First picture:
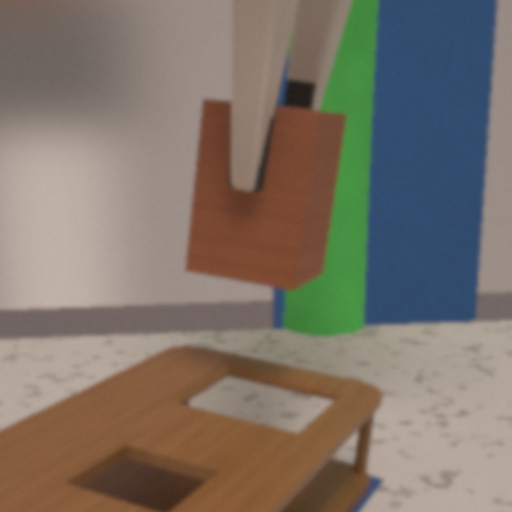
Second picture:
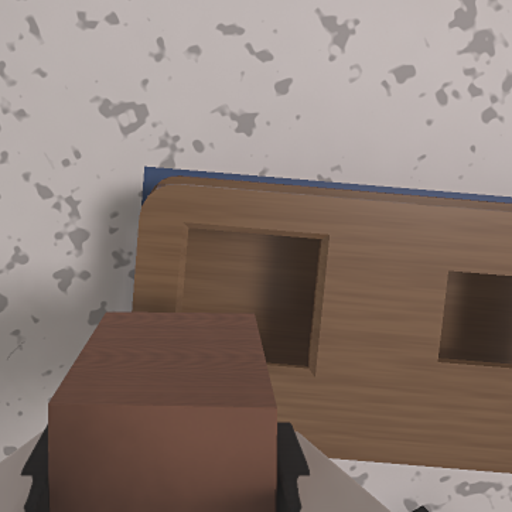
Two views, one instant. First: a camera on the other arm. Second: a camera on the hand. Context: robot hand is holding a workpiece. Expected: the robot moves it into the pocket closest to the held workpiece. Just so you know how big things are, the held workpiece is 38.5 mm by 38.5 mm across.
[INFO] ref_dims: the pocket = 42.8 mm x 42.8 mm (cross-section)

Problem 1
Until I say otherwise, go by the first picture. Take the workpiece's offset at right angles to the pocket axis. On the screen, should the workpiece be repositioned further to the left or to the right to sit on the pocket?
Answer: It should be repositioned further to the right.
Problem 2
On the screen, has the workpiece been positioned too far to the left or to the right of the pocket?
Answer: It has been positioned too far to the left.
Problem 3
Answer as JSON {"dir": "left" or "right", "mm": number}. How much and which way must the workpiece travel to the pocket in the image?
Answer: {"dir": "right", "mm": 5}
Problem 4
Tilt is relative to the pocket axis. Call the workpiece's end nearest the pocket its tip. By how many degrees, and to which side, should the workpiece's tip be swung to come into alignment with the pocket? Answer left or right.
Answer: 2 degrees, right
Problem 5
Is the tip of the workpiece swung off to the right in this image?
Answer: No.
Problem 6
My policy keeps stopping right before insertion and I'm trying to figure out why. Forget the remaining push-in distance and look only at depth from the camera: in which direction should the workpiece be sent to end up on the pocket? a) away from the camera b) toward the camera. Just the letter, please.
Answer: b
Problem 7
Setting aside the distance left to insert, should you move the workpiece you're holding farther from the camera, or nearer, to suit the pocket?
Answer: Nearer
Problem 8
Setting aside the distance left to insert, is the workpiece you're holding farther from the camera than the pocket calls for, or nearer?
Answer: Farther
